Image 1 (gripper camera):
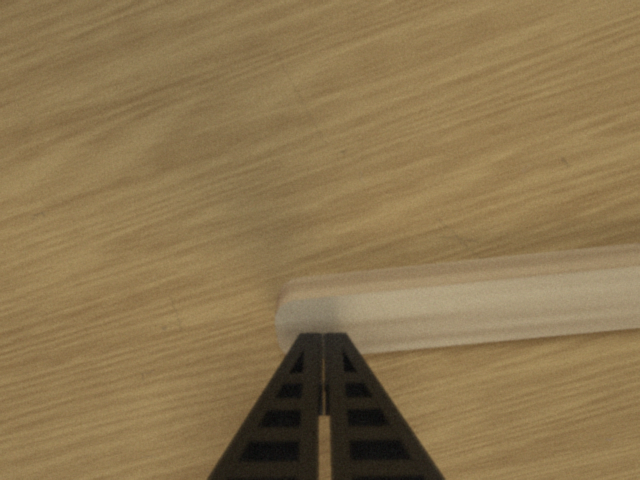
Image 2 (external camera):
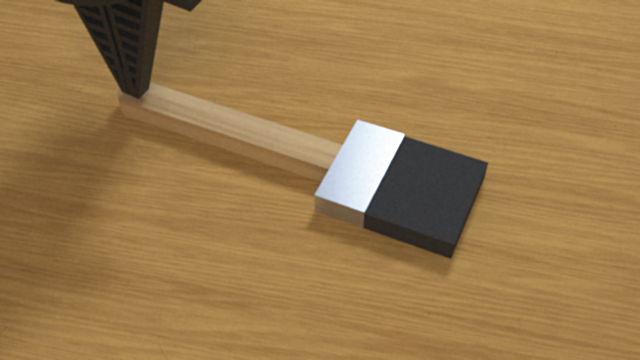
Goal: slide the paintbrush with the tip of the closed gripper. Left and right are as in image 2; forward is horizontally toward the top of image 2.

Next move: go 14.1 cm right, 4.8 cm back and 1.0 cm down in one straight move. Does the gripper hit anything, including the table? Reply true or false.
true
